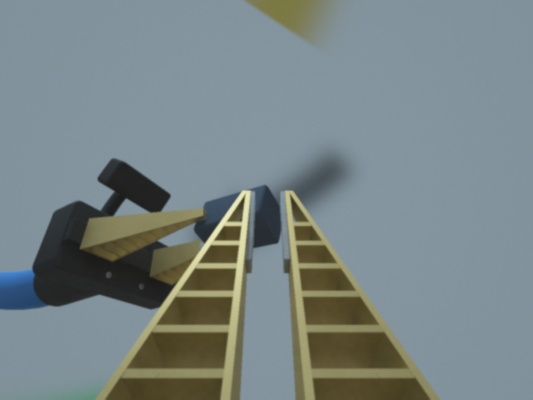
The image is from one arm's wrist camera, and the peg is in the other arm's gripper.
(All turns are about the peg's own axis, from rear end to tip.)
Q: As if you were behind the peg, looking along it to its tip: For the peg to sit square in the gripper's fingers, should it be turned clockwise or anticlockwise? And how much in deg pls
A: Clockwise, 17°
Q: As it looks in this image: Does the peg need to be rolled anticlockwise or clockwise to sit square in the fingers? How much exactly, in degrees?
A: Anticlockwise, 17°
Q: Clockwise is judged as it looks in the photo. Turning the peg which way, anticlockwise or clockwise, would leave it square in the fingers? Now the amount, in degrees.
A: Anticlockwise, 17°
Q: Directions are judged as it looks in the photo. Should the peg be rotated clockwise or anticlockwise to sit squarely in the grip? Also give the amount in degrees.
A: Anticlockwise, 17°
